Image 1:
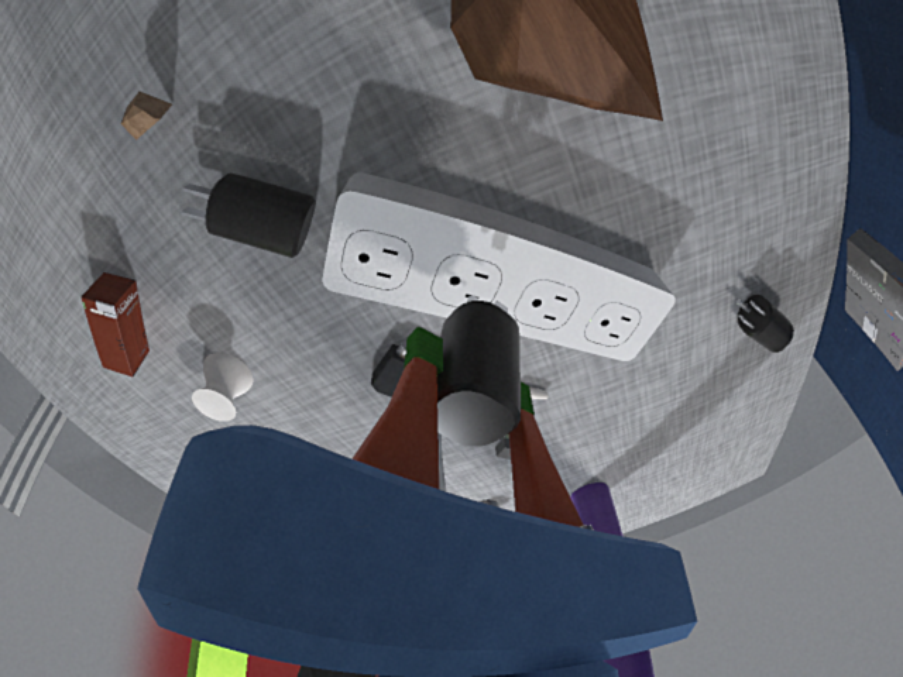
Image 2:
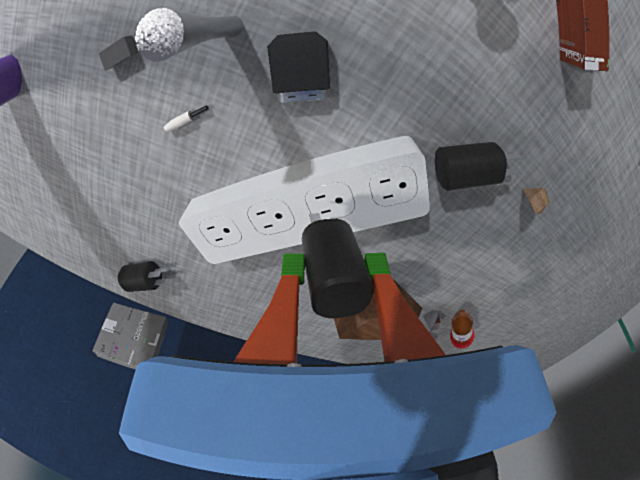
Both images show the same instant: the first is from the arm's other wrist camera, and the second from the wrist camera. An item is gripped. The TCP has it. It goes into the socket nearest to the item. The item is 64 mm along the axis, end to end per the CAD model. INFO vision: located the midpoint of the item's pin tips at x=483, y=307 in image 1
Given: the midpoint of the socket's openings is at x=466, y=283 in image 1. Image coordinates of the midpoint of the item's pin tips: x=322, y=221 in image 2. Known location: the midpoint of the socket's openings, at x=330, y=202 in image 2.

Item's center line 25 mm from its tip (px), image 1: x=479, y=343
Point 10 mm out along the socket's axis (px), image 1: x=468, y=295
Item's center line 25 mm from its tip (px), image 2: x=329, y=247
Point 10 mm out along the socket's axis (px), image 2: x=330, y=211
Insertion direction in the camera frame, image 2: [0.01, -0.68, 0.73]
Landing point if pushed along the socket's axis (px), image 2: x=322, y=205
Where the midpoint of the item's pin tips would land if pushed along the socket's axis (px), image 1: x=479, y=285

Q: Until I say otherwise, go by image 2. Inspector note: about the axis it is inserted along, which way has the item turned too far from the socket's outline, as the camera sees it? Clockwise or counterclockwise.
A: clockwise

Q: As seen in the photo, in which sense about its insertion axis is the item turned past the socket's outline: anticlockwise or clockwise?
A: clockwise

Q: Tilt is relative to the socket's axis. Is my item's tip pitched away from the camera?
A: Yes.

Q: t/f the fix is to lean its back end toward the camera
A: false

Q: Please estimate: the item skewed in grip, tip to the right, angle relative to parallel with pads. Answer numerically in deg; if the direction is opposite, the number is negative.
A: -8

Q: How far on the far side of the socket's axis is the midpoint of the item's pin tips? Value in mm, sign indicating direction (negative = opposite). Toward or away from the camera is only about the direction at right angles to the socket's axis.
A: 2.5

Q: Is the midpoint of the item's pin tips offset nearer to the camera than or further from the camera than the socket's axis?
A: Further

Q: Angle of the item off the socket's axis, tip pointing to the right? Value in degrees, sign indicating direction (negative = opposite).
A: -9

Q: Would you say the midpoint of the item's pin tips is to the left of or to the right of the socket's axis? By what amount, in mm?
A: Left, 5.6 mm

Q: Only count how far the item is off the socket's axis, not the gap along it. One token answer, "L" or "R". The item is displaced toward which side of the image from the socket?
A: L

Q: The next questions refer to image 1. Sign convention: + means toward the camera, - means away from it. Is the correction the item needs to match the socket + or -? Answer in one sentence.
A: The correction is +.

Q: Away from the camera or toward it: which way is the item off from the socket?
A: away
